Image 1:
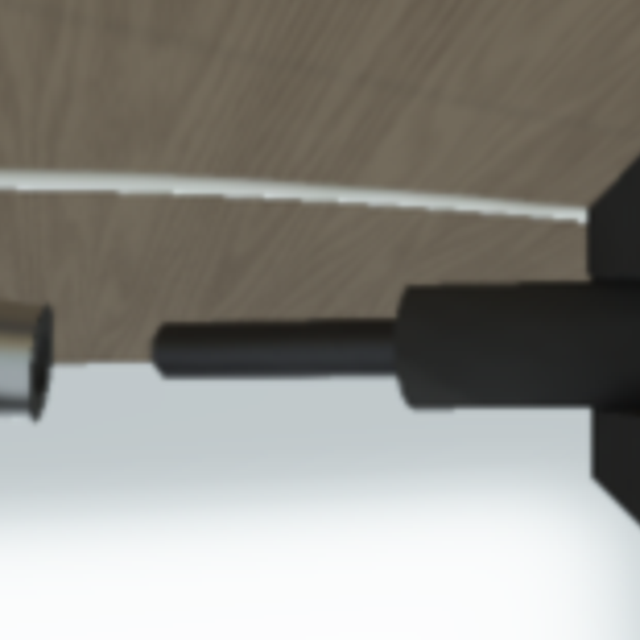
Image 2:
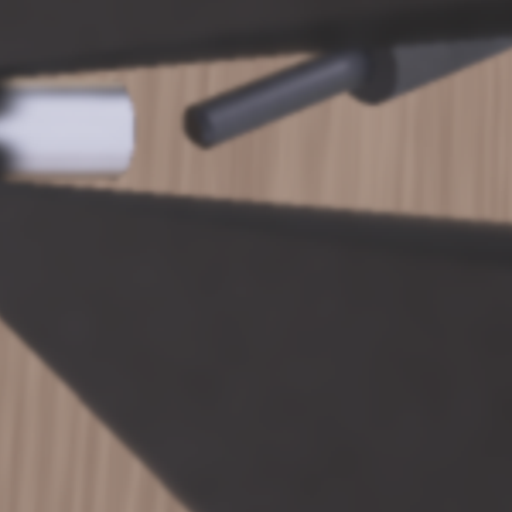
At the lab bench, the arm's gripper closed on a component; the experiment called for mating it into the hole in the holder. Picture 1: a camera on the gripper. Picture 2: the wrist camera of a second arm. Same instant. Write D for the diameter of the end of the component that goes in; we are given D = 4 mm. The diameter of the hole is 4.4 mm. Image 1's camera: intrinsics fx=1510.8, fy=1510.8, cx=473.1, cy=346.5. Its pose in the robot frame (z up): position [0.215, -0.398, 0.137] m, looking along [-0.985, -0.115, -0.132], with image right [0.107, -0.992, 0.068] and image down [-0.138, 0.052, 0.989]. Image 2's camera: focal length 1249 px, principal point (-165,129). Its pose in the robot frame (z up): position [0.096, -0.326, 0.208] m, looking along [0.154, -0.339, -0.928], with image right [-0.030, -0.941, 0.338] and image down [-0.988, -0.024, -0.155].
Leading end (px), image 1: (159,351)
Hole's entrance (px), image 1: (41,363)
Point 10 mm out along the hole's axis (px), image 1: (190,377)
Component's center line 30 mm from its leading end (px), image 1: (594,344)
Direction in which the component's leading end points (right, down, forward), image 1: [-0.97, 0.02, 0.24]
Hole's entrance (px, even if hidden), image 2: (112,129)
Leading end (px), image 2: (192,129)
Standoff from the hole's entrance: 8 mm
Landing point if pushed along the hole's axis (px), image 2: (104,129)
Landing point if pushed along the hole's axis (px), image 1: (43,340)
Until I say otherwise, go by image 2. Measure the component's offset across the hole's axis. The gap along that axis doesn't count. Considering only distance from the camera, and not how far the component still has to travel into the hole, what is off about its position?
It is too far from the camera
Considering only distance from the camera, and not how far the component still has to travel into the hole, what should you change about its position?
Move it closer to the camera
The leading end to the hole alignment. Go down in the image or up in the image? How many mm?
0 mm
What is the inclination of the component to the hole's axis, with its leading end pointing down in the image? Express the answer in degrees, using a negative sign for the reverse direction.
19
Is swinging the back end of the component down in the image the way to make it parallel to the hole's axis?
Yes
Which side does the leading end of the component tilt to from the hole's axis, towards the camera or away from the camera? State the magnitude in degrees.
Towards, 7 degrees
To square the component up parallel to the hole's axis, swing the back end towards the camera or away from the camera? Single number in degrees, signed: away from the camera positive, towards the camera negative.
-7
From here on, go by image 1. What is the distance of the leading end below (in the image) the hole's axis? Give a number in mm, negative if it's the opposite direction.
-2
